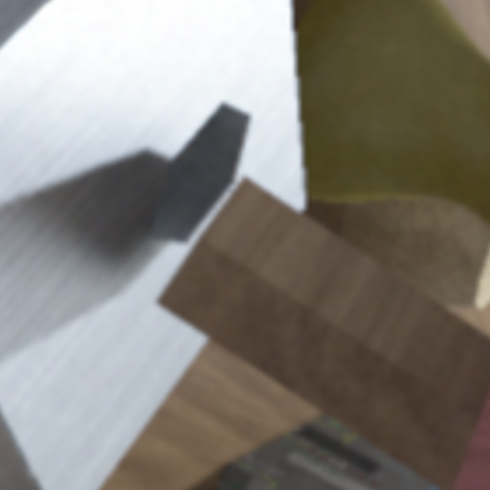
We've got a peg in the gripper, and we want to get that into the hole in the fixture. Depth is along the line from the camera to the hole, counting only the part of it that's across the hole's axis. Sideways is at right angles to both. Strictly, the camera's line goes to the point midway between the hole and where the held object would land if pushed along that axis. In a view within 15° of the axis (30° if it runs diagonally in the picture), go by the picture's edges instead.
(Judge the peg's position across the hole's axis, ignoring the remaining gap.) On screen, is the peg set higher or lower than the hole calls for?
lower
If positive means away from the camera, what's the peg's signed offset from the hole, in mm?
-3.6 mm
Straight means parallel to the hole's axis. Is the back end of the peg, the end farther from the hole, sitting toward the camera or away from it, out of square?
Away from it
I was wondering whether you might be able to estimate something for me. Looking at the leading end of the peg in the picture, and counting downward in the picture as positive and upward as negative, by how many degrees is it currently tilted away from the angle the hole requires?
-6°
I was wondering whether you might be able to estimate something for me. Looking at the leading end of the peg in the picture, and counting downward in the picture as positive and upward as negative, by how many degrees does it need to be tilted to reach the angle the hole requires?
+6°
